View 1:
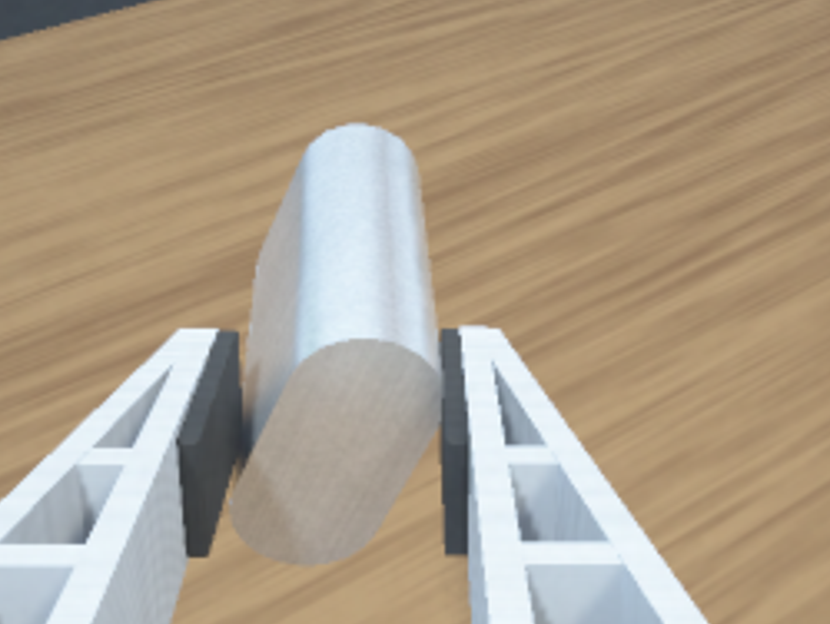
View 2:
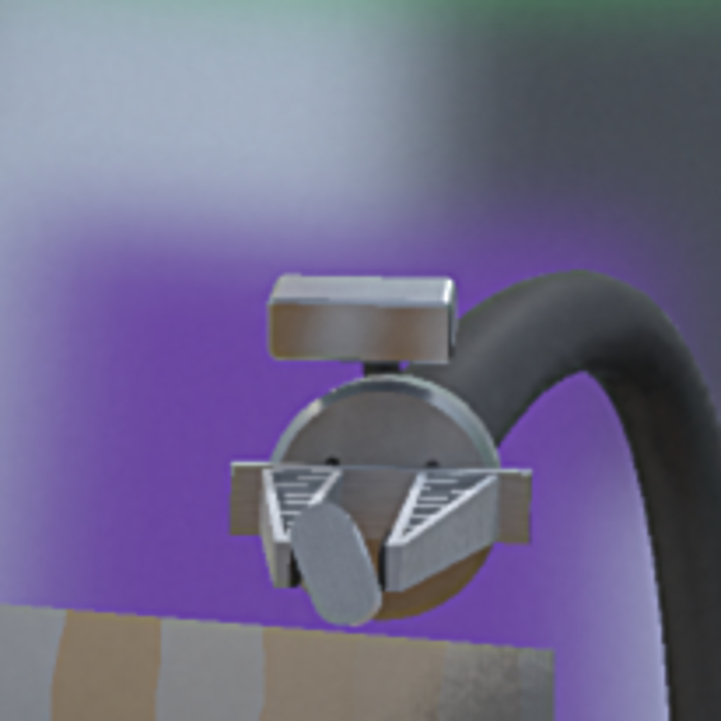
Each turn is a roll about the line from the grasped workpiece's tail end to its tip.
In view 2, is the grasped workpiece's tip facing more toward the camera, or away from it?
toward
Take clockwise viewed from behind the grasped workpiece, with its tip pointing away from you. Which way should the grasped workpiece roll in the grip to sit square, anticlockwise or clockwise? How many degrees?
anticlockwise, 25°
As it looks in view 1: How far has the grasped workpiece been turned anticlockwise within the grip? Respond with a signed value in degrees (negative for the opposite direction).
-25
